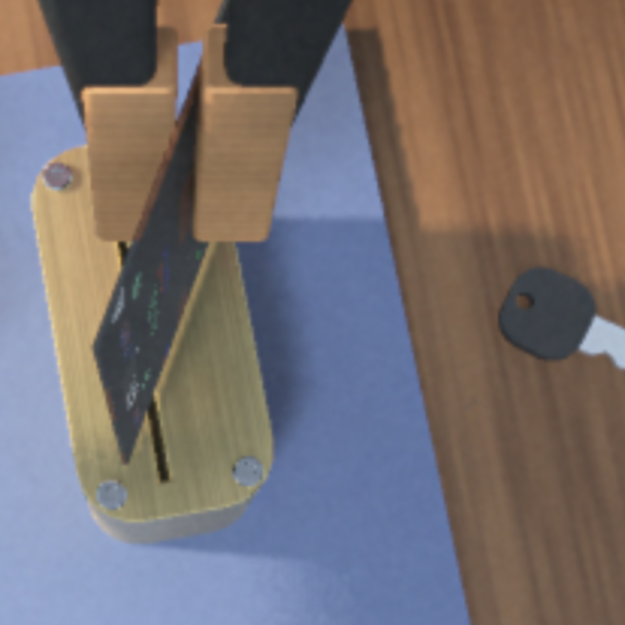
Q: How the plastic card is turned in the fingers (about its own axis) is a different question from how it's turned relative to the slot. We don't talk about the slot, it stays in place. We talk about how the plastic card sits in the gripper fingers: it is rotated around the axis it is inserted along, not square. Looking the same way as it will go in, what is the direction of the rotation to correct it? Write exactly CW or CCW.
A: CCW
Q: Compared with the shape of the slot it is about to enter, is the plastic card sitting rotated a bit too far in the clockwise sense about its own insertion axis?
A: Yes
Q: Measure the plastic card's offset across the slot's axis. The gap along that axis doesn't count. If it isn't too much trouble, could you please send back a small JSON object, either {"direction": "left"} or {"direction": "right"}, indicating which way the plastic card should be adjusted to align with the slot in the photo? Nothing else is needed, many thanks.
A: {"direction": "left"}
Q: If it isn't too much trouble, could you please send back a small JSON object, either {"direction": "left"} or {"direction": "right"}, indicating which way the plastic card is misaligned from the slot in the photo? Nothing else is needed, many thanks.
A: {"direction": "right"}
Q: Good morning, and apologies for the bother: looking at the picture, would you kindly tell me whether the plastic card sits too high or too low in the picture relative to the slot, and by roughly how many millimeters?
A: Too high, by 1 mm
